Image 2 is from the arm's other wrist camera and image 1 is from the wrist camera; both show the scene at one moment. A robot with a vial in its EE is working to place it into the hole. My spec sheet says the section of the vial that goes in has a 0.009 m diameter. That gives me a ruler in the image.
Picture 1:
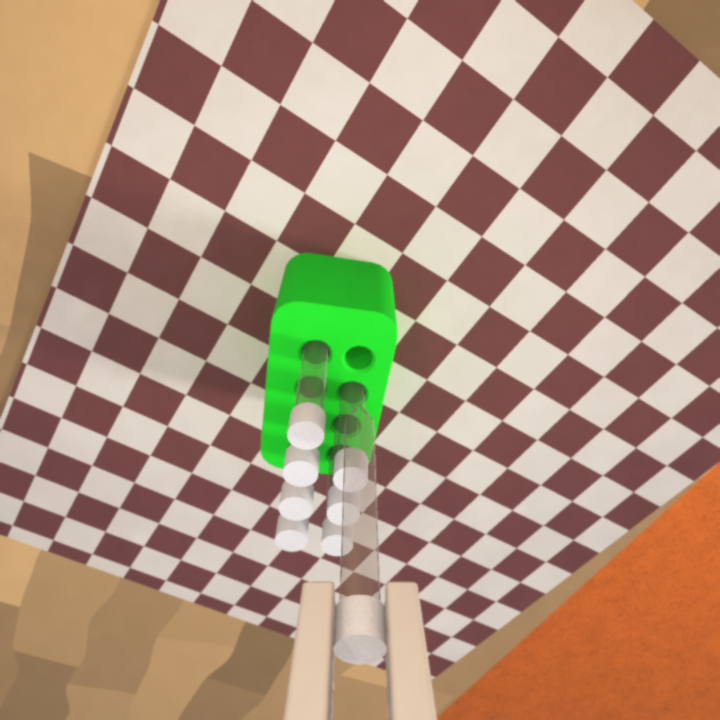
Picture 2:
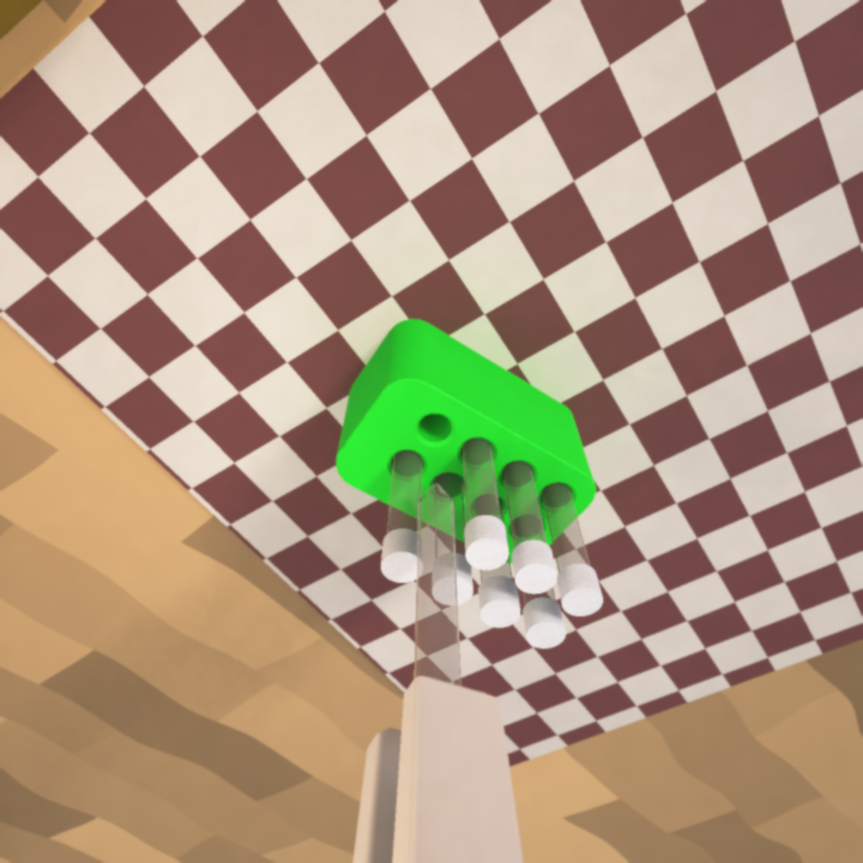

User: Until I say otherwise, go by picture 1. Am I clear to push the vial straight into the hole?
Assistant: Yes. It's lined up and straight, so slide it straight in.
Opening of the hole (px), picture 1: (358, 359)
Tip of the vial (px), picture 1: (359, 407)
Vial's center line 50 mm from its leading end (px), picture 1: (359, 531)
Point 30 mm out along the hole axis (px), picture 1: (358, 411)
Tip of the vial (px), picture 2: (435, 486)
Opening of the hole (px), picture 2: (434, 430)
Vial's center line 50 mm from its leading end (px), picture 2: (437, 635)
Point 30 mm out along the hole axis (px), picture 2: (435, 492)
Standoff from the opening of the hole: 28.0 mm
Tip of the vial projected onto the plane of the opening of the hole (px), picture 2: (435, 429)
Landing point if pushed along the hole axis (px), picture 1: (359, 359)
